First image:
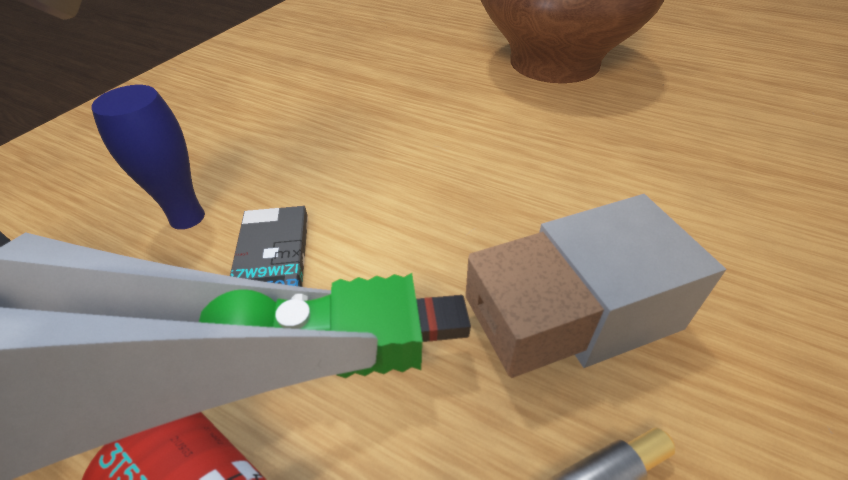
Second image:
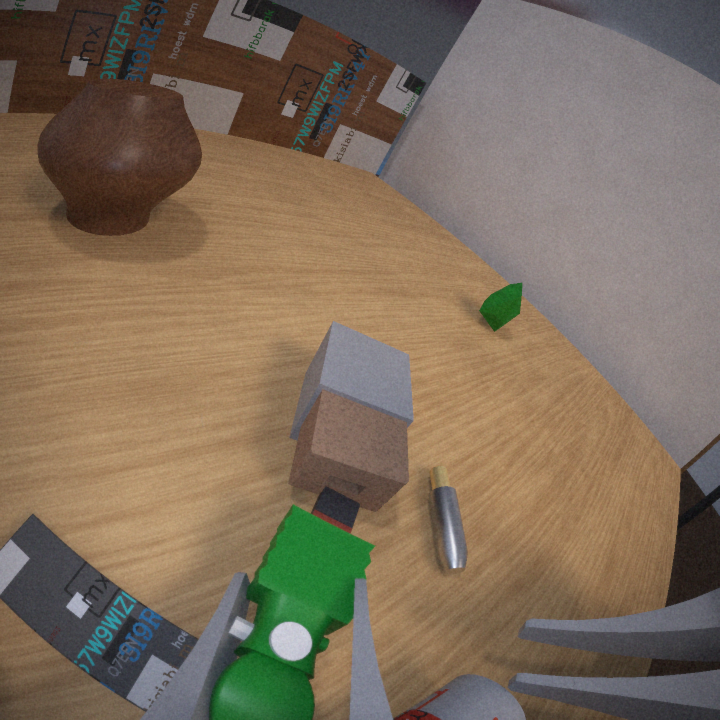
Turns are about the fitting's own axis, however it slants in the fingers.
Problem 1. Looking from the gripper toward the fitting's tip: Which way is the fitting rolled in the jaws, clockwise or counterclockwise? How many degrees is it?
clockwise, 28°
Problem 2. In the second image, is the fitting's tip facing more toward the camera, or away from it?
away
